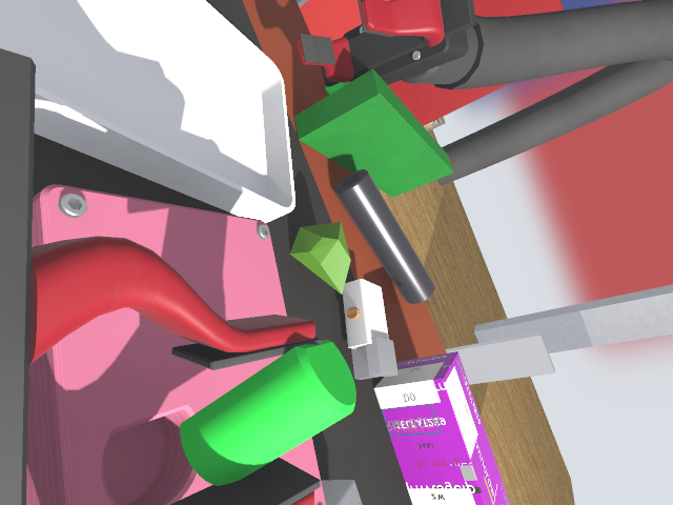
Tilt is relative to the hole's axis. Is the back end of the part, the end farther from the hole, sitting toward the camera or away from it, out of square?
Away from it

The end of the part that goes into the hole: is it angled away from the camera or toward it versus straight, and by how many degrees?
Toward the camera, 7.2°

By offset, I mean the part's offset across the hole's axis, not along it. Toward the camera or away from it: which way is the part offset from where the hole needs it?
Away

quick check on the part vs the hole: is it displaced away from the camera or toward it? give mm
away from the camera, 4.9 mm

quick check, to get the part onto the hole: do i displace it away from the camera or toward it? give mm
toward the camera, 4.9 mm

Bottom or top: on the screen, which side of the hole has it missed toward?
top

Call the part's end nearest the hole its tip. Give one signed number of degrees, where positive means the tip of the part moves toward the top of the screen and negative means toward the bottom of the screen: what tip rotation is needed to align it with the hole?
21.5

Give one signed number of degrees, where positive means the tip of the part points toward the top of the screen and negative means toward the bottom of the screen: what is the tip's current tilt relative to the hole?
-21.5
